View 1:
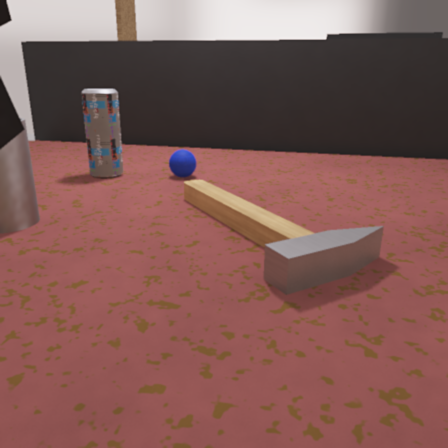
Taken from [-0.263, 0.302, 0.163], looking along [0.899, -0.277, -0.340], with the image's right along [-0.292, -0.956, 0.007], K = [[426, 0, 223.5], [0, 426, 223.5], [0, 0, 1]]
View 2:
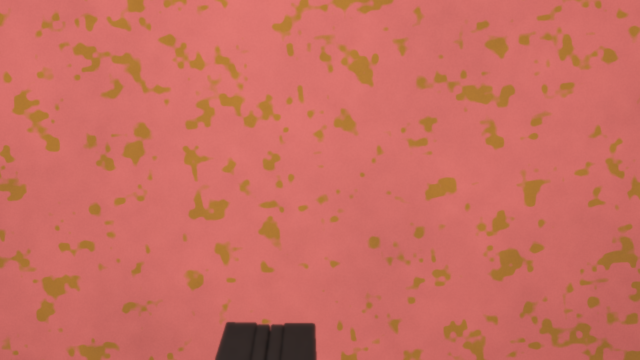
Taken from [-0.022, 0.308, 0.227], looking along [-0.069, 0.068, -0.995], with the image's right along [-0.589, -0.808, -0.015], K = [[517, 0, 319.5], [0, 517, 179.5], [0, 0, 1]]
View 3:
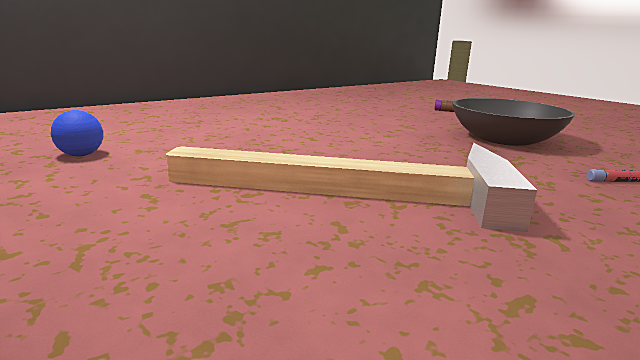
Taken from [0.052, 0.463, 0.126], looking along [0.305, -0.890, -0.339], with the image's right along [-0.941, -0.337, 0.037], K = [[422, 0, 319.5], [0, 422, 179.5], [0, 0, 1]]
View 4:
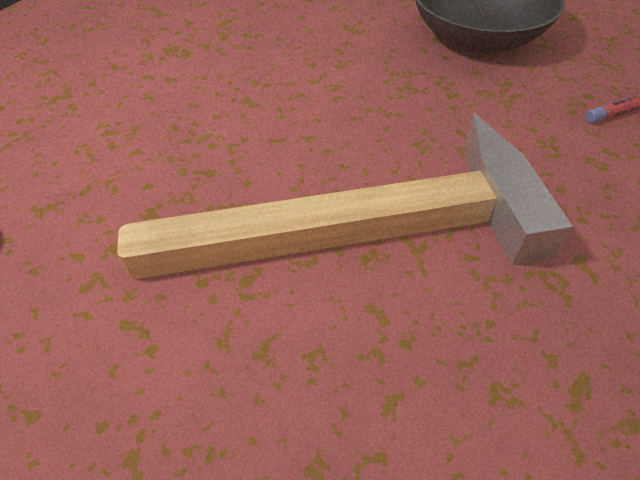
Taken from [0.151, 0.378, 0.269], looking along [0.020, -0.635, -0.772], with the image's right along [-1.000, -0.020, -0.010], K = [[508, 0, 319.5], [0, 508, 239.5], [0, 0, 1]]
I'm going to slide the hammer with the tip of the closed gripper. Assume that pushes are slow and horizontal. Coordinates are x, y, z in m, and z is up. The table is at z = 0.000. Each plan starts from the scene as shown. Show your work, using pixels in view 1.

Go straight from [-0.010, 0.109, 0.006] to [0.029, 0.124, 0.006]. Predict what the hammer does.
Center of mass: [309, 250]
Path: [363, 284] to [321, 265]
The line of the push goes through the center of mass.
That leaves almost no lever to turn it.
Answer: It slides along with almost no turn.

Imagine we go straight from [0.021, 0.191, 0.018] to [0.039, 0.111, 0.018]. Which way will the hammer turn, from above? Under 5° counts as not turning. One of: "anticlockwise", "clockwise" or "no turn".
Center of mass: [309, 250]
Path: [252, 266] to [330, 247]
Looking along the push, its line passes 0.008 m right of the center of mass.
Pushing on the right turns it counterclockwise.
Answer: anticlockwise
